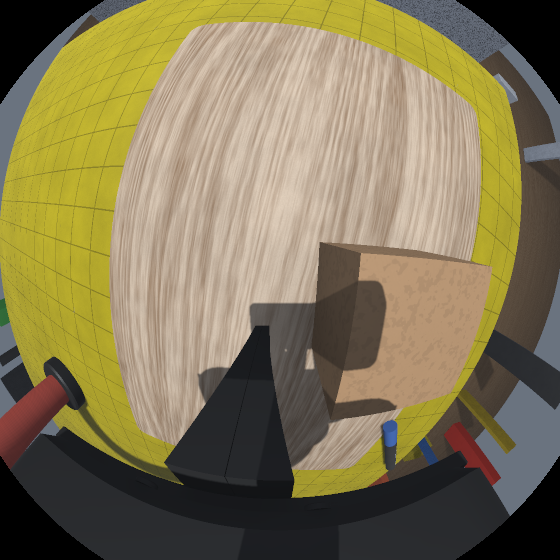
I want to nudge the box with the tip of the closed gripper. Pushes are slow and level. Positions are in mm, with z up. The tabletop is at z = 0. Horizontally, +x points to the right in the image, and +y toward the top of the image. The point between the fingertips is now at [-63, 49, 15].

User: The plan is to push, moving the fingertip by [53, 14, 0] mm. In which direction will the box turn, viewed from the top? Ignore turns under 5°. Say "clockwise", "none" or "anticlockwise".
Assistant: none
